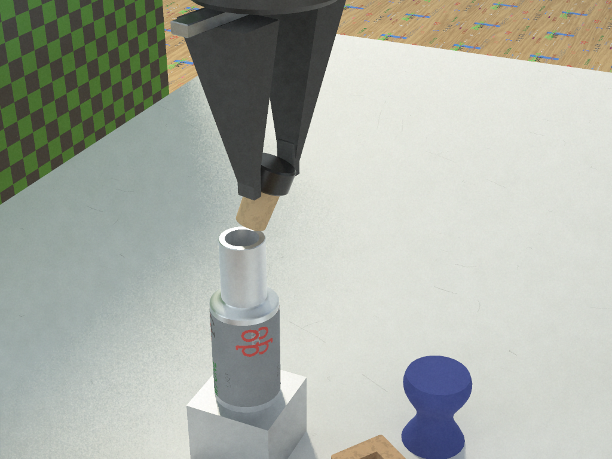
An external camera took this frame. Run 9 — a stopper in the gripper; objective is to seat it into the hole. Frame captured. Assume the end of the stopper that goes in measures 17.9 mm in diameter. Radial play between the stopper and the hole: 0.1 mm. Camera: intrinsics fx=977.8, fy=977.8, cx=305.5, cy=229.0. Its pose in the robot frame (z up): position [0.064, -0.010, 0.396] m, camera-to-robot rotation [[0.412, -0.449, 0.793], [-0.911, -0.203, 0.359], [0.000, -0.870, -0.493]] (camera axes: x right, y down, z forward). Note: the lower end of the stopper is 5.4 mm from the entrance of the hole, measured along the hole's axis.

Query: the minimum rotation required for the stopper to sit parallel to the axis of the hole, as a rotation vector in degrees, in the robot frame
[-16, -14, 0]
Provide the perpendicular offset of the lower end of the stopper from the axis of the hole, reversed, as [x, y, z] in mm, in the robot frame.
[-7.4, 1.5, 0.0]
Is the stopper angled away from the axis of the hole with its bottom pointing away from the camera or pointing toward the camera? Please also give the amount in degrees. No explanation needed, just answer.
toward, 5 deg
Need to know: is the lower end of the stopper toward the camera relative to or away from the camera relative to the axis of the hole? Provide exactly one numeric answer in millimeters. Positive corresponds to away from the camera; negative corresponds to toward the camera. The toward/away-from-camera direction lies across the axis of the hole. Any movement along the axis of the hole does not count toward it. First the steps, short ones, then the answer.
Bottom at (250, 223), hole at (241, 237)
Gap along the axis ≈ 5.4 mm
Pushed straight in, it lands at (251, 231)
Its miss has a component of 5.5 px away from the camera
Scale that way ≈ 0.95 px/mm
Offset = 5.5 / 0.95 = 5.8 mm
Answer: 5.8
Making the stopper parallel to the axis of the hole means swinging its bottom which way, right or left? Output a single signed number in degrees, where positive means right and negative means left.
21
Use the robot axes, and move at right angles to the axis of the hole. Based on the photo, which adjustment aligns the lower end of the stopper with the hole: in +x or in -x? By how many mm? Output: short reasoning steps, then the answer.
Move right ≈ -4.9 mm, along [0.47, -0.88, 0.00]
Move away from the camera ≈ -5.8 mm, along [0.88, 0.47, 0.00]
x: -4.9 × 0.47 + -5.8 × 0.88 = -7.4 mm
Answer: -x, 7.4 mm
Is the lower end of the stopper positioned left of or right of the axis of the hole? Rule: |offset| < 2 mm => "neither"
right
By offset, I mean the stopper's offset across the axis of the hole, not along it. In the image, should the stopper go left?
Yes
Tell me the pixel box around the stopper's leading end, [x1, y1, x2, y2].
[235, 215, 265, 231]
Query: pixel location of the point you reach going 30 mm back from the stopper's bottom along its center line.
(270, 172)
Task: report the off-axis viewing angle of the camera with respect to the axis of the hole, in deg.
60 deg
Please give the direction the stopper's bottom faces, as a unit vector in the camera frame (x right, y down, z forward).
[-0.35, 0.86, 0.37]
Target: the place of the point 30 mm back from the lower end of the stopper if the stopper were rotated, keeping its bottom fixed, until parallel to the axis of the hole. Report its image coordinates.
(249, 171)
